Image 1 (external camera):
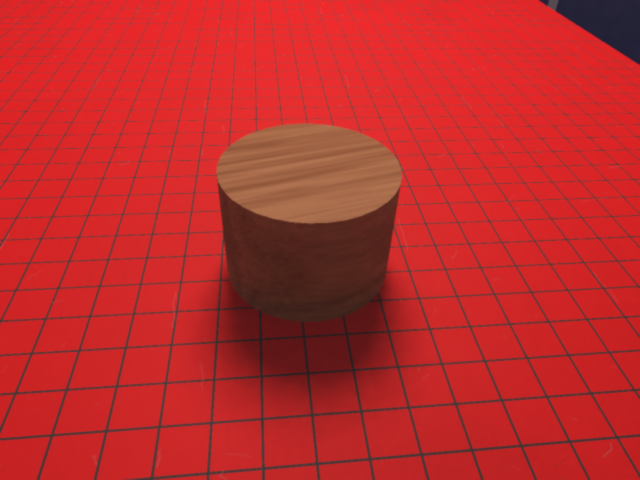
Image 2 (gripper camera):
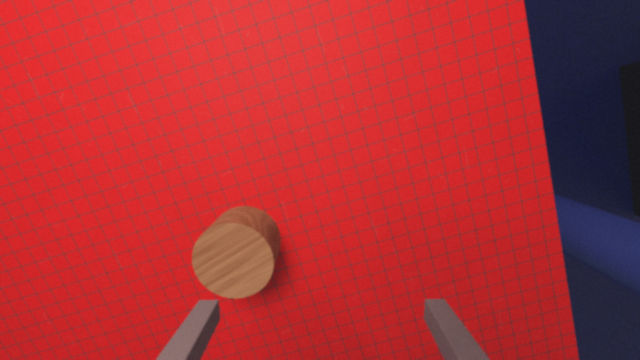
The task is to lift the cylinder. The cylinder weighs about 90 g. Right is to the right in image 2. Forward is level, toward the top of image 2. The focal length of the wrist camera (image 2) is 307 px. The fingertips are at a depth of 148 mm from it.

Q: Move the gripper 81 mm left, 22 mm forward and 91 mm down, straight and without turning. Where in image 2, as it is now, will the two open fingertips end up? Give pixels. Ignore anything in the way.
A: [150, 209] and [280, 209]

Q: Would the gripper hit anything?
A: No

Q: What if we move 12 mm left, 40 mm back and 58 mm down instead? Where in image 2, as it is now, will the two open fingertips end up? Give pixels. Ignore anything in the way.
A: [232, 308] and [374, 308]

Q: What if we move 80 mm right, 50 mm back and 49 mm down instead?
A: [367, 330] and [514, 330]

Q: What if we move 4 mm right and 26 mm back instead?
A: [230, 355] and [427, 354]

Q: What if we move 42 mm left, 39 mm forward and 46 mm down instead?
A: [170, 205] and [334, 204]

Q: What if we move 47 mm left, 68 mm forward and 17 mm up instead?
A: [70, 180] and [328, 178]

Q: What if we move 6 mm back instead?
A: [221, 321] and [423, 320]

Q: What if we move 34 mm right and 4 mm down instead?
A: [290, 304] and [489, 303]

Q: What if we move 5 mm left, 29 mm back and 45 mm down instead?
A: [237, 306] and [390, 306]
